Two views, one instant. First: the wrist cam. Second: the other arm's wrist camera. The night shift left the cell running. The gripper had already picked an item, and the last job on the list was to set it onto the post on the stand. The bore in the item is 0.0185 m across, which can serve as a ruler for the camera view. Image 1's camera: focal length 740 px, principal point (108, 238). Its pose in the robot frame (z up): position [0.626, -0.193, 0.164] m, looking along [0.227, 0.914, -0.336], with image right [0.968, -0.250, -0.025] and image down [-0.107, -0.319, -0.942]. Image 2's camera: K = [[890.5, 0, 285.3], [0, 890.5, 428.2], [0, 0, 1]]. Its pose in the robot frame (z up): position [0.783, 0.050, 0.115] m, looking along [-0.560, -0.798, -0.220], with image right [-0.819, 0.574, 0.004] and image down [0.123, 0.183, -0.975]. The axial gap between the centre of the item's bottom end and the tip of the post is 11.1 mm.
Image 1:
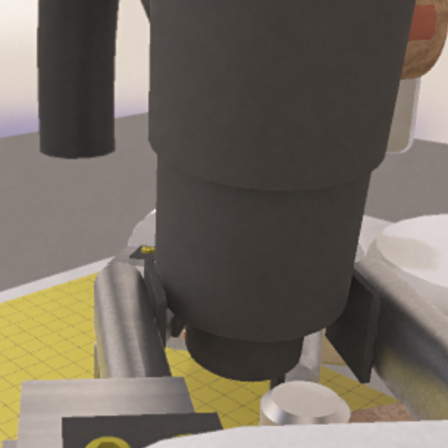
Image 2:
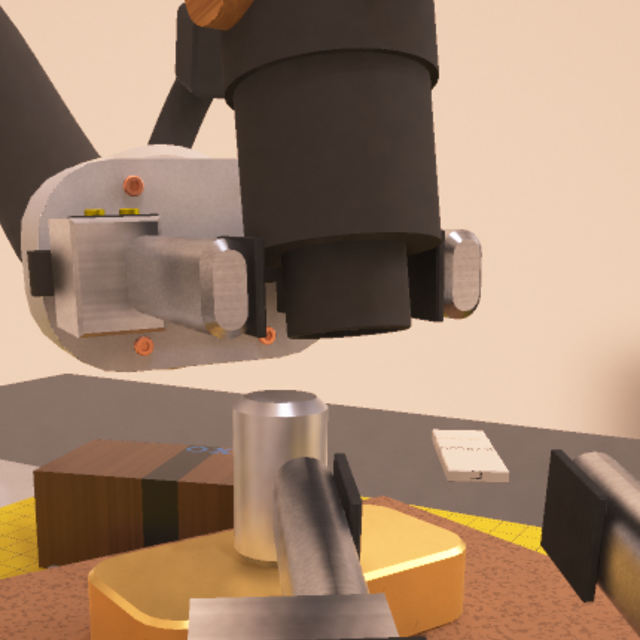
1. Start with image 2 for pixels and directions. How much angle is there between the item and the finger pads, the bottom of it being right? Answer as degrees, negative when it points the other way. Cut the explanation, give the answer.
-2
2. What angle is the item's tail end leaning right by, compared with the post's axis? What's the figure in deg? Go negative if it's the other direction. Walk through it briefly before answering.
Bottom at (349, 333)
50 mm back along its center line: (328, 51)
If it were straight, that would be at (355, 34)
The difference has a component of 25.4 px left
At about 5.81 px/mm, that's 25.4 / 5.81 = 4.4 mm
Its tail end leans asin(4.4 / 50) = 5° that way, so its bottom points right
Final answer: -5
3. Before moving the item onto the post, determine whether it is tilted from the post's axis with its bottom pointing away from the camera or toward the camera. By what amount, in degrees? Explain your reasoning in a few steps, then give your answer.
If it were straight, the item would be seen about 83° from end-on
It's seen about 94° from end-on
Its tail end leans 94 - 83 = 11° away from the camera, so its bottom points toward the camera
Final answer: 11 deg toward
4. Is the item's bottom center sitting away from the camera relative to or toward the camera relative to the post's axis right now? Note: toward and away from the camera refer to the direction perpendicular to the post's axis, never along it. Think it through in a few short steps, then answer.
Image 2: bottom at (349, 333), post at (280, 396)
Image 1: bottom at (242, 343), post at (305, 398)
Let g be the gap along the axis, d the offset away from image 2's camera, and s the offset to the right in image 2
s ≈ 12.2 mm
In image 2 it looks 11.3 mm out along the axis: 0.98 g + 0.18 d - 0.01 s = 11.3
In image 1 it looks 8.8 mm out along the axis: 0.86 g - 0.51 d + 0.06 s = 8.8
Solving: g = 11.1 mm, d = 2.9 mm
Final answer: away
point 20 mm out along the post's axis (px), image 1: (312, 305)
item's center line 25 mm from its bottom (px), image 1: (254, 232)
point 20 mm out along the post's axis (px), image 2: (280, 283)
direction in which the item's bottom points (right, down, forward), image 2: [0.08, 1.00, 0.04]
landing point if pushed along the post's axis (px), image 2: (348, 394)
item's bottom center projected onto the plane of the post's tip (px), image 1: (240, 393)
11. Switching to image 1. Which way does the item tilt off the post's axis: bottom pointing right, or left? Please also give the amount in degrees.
3 deg left
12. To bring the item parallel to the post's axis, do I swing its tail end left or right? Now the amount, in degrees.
3 deg left
